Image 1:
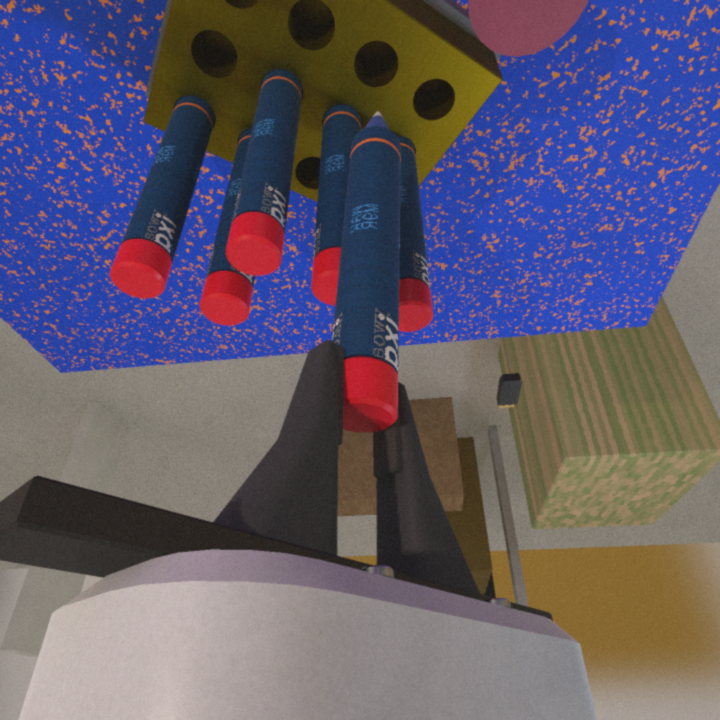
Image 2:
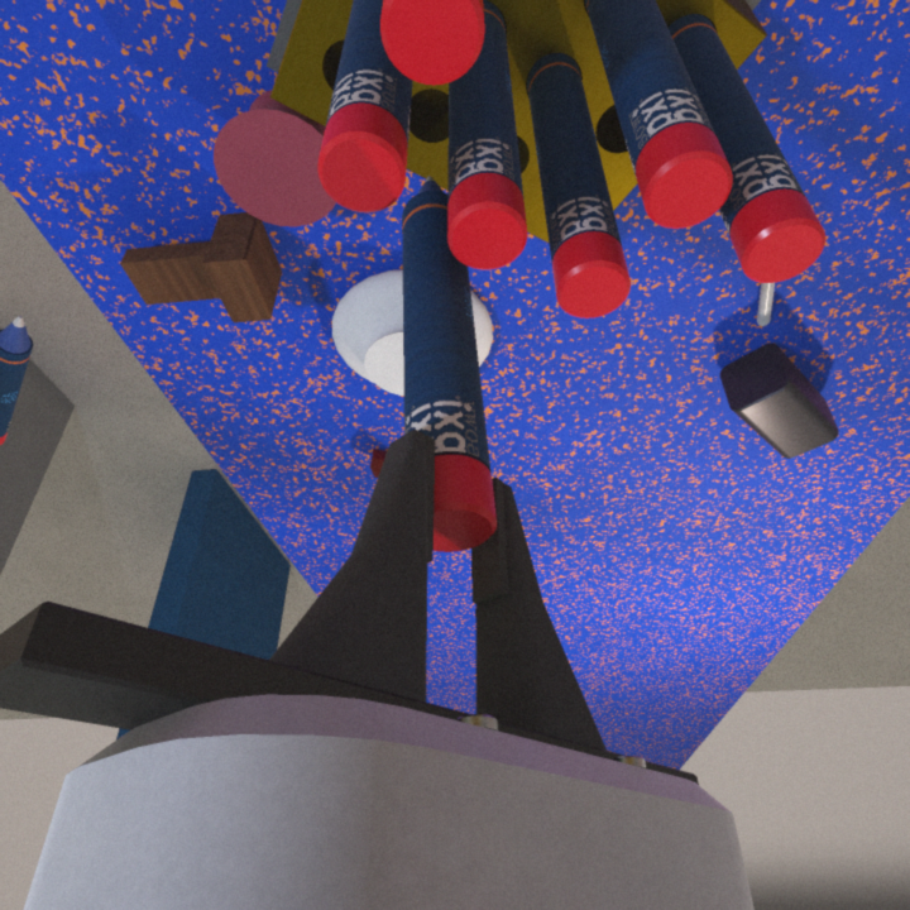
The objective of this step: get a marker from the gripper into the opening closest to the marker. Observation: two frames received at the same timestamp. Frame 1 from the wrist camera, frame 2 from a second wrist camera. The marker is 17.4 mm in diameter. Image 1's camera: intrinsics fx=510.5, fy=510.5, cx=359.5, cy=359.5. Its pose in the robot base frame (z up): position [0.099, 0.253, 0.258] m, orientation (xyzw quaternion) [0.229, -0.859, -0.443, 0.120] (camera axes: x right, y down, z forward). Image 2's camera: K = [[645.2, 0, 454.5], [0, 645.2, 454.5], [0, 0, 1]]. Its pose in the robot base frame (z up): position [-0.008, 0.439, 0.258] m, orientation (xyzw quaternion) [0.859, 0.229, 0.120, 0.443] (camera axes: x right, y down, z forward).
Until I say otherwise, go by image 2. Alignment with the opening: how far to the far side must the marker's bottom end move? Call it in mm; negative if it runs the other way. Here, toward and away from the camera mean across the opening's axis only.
+0.1

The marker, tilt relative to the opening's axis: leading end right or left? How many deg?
3 degrees left

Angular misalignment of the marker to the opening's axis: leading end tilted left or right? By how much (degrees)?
3 degrees left

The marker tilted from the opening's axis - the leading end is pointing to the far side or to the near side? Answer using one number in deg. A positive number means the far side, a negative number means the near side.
+3

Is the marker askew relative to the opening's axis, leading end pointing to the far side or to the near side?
far side
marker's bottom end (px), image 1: [378, 113]
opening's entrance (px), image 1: [376, 64]
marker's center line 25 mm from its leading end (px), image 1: [375, 155]
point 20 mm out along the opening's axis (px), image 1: [377, 89]
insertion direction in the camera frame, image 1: [0.00, -0.81, 0.58]
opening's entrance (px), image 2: [431, 116]
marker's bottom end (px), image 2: [429, 179]
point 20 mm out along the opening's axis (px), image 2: [430, 148]
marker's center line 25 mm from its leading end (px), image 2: [432, 225]
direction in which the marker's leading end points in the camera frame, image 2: [-0.06, -0.79, 0.61]
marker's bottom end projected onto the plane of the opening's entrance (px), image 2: [432, 116]
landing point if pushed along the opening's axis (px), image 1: [375, 64]

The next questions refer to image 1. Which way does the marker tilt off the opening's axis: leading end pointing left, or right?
right

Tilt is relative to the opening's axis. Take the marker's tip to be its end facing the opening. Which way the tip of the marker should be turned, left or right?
It should be turned to the left.
